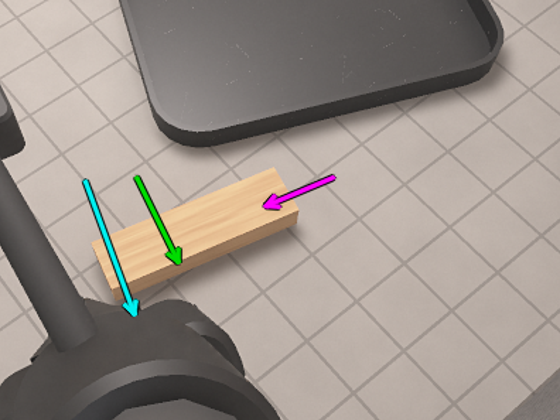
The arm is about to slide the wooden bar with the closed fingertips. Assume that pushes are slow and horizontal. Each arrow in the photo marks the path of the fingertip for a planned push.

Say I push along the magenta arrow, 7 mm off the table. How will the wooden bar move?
It slides along with almost no turn.
